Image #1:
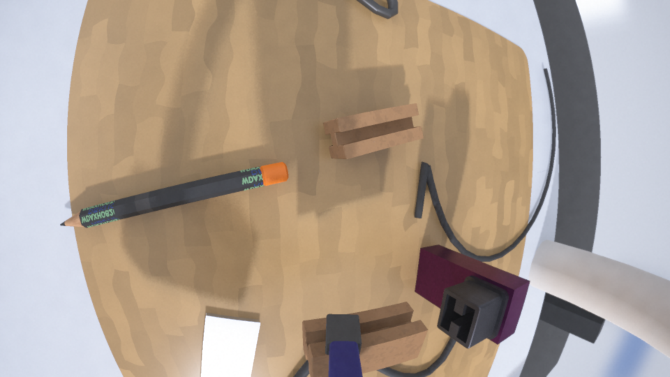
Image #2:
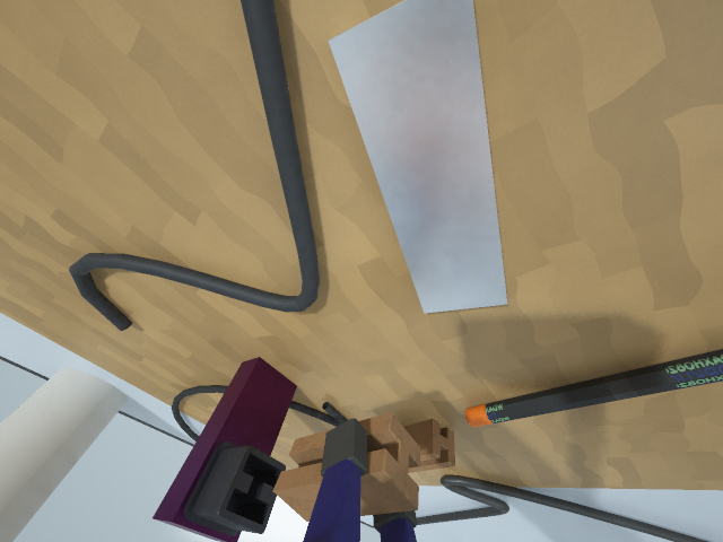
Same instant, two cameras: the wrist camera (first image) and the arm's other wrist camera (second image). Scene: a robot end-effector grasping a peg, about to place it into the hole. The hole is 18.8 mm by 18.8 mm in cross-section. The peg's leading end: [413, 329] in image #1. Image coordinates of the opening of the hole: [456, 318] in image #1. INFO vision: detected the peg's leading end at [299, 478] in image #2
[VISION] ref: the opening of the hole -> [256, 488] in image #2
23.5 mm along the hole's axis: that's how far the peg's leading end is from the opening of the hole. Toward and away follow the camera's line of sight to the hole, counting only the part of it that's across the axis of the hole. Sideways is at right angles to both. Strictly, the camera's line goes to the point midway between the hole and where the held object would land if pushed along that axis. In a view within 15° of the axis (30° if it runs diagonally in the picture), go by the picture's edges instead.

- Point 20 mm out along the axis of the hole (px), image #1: [424, 331]
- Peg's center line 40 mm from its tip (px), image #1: [321, 350]
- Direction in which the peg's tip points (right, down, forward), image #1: [0.96, -0.04, 0.26]
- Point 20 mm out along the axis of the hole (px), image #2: [289, 489]
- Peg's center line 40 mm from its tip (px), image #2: [388, 460]
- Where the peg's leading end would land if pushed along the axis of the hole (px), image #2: [260, 477]
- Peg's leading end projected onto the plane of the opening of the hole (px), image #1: [451, 315]

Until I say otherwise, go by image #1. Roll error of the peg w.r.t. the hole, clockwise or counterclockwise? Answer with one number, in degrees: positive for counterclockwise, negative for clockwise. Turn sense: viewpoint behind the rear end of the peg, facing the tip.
-12

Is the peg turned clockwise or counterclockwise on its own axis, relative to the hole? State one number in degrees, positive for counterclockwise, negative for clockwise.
-12

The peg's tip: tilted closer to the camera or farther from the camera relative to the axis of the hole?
Closer

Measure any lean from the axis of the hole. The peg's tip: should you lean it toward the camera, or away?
away

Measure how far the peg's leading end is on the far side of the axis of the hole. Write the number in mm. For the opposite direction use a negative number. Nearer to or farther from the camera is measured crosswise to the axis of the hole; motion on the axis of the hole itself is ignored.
+2.5

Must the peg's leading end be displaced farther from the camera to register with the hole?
No

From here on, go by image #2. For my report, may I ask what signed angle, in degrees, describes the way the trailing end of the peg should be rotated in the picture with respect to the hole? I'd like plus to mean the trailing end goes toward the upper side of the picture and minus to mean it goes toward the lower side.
-7°

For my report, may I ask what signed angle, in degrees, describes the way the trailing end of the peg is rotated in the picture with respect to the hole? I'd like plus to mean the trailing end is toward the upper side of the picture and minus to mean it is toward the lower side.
+7°

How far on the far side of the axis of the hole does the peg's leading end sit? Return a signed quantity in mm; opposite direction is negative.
+1.1

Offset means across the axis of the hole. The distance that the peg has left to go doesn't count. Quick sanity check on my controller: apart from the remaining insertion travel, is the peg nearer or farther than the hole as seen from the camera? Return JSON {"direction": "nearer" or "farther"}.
{"direction": "farther"}
